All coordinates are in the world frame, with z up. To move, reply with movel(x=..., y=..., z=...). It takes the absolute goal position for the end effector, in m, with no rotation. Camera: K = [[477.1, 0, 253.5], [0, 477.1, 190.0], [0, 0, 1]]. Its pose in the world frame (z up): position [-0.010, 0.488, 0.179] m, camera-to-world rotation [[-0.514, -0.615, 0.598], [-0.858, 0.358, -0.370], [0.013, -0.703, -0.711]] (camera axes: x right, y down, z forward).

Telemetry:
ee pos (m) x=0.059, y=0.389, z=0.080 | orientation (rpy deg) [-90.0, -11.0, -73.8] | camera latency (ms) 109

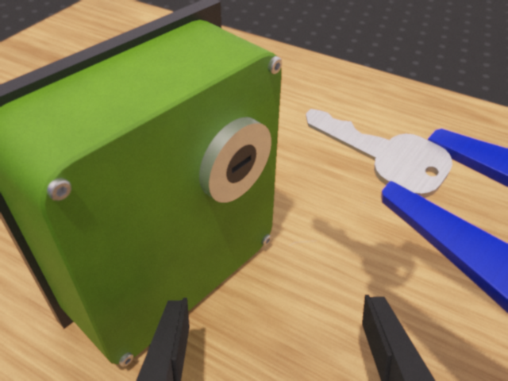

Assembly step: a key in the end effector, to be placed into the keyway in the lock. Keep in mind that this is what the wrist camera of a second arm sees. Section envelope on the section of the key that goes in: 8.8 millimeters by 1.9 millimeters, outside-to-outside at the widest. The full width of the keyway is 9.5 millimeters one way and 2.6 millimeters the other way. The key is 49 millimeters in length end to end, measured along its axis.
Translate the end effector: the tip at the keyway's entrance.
movel(x=0.058, y=0.416, z=0.069)
